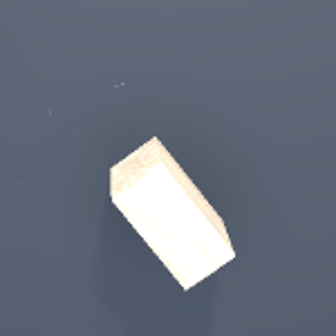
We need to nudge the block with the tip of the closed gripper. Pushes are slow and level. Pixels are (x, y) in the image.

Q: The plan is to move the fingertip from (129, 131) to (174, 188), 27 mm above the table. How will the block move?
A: It slides, and turns clockwise by about 20° (seen from above).
